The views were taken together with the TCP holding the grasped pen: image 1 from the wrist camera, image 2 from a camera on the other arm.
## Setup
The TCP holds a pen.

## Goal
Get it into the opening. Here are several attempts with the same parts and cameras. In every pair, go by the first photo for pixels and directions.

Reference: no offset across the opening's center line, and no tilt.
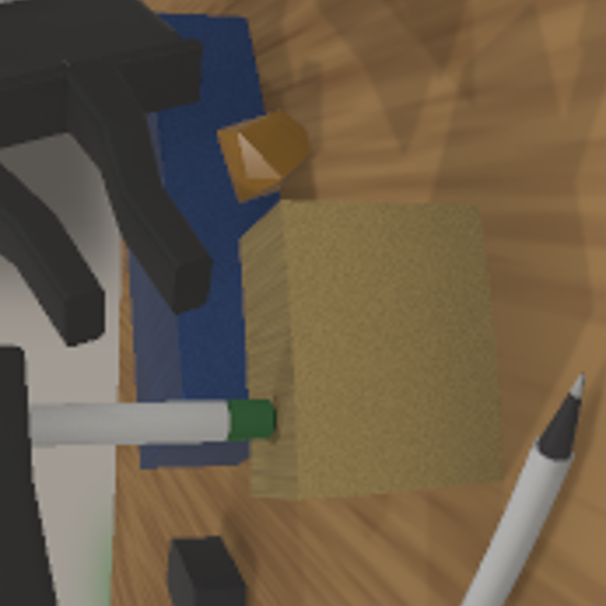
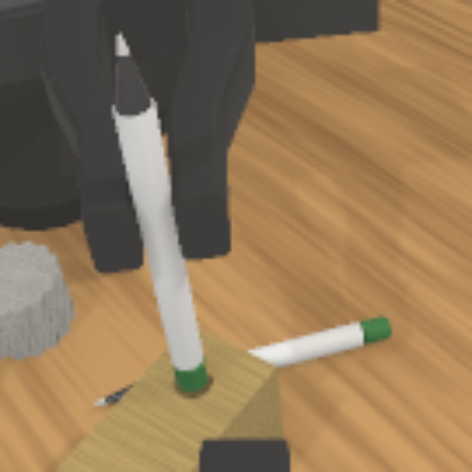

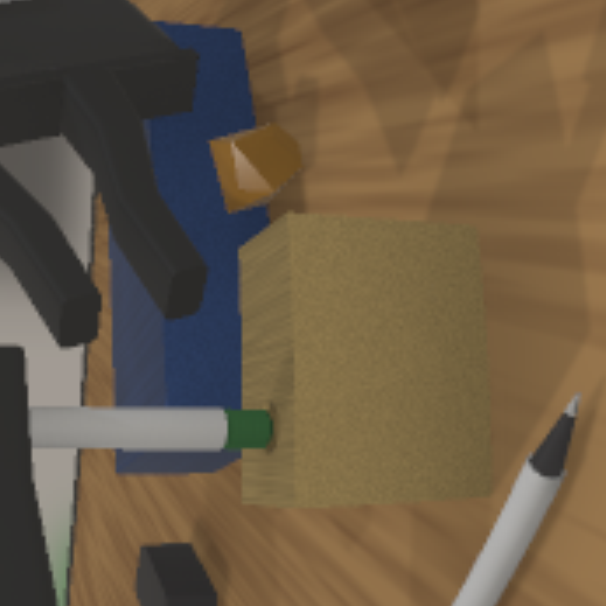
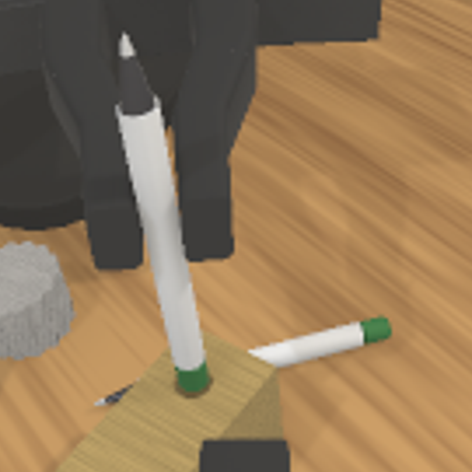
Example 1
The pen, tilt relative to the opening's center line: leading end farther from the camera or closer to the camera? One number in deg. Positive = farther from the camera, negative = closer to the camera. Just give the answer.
0
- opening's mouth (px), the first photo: (269, 427)

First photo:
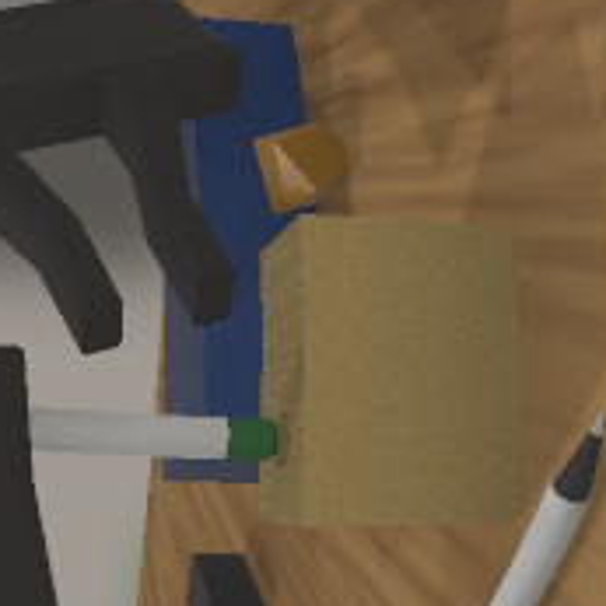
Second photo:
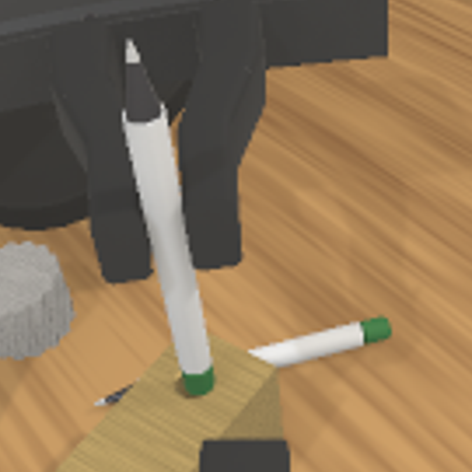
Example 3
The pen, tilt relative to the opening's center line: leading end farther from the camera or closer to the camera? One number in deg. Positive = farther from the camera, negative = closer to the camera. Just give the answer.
-1
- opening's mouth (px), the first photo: (282, 440)

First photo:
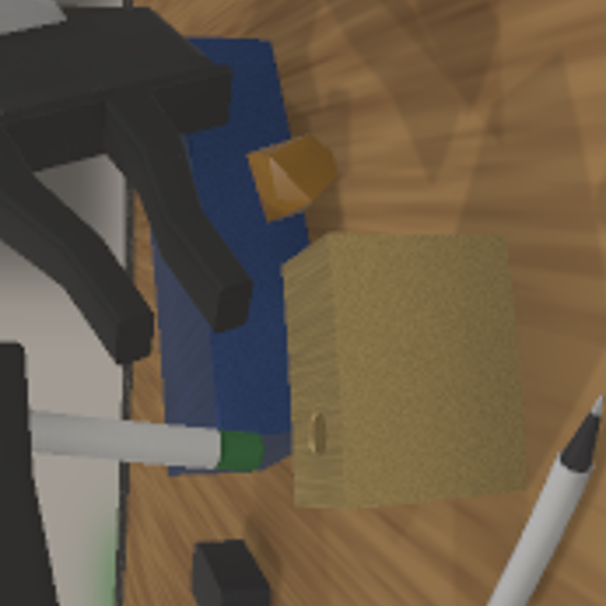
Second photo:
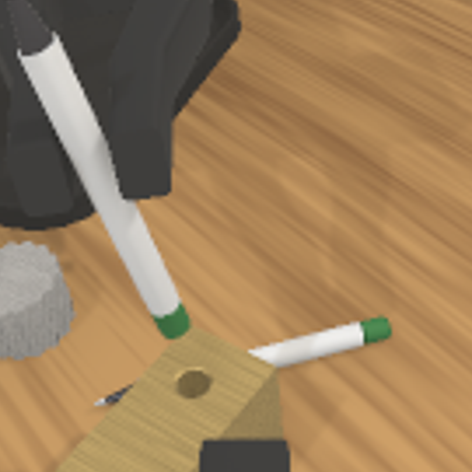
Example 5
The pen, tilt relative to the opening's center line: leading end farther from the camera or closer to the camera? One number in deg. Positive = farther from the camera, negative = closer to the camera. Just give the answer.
7
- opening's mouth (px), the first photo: (317, 434)

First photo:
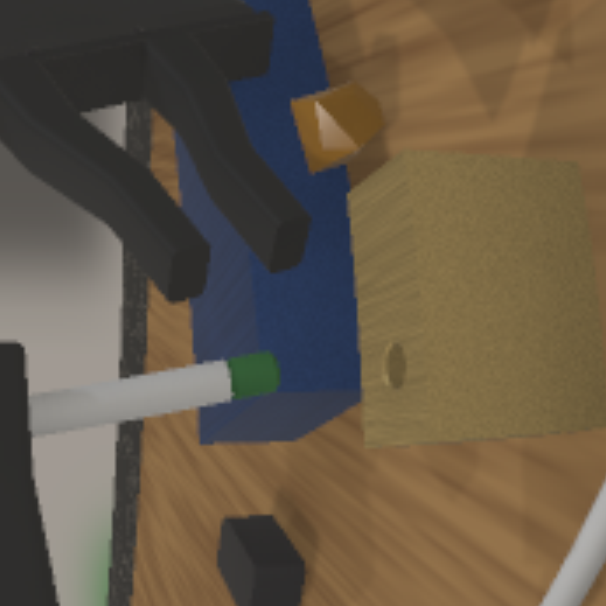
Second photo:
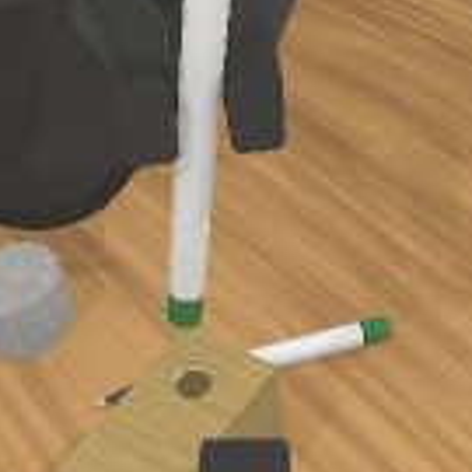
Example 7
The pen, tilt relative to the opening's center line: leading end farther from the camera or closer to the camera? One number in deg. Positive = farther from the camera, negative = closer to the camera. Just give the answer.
-5
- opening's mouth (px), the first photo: (393, 366)

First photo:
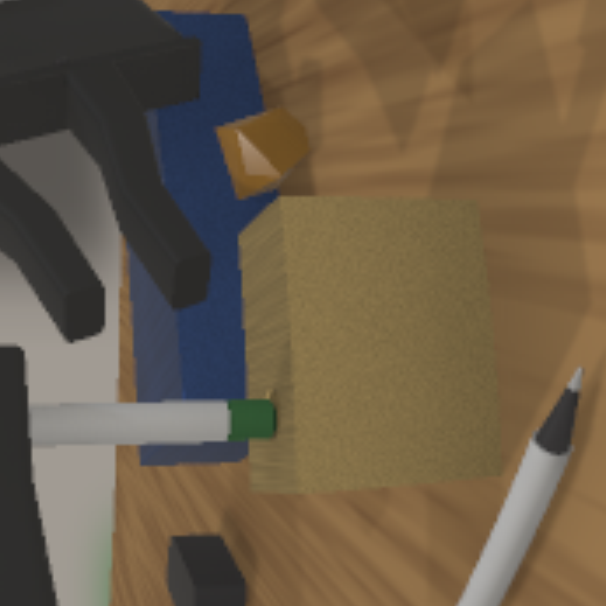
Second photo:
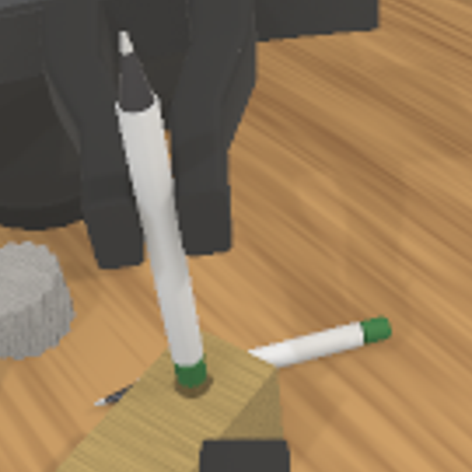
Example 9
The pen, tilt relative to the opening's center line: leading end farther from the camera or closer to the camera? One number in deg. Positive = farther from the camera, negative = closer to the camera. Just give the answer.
-1
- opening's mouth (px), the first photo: (271, 413)
